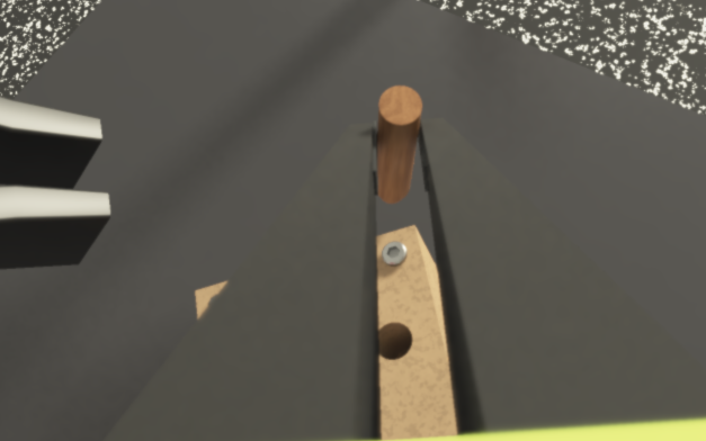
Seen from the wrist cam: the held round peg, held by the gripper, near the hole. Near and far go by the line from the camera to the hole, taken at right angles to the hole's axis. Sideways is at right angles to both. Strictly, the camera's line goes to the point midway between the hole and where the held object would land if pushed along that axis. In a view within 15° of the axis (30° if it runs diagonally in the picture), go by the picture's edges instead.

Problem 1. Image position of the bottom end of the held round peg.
(391, 192)
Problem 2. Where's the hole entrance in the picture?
(393, 340)
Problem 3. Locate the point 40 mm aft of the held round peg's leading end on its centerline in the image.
(399, 113)
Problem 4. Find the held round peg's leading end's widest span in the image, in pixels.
24 px
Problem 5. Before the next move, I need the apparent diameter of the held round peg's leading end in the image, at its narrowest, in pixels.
23 px
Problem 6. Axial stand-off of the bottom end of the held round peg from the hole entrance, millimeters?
3.0 mm
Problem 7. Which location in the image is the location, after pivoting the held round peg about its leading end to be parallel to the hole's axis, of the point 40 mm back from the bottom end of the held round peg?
(338, 92)
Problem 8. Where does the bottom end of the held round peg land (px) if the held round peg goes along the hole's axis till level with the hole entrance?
(394, 198)
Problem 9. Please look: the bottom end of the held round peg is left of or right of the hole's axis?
Right
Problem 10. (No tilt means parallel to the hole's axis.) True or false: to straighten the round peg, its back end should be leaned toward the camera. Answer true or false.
false
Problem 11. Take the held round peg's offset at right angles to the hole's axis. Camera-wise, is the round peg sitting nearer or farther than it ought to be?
farther
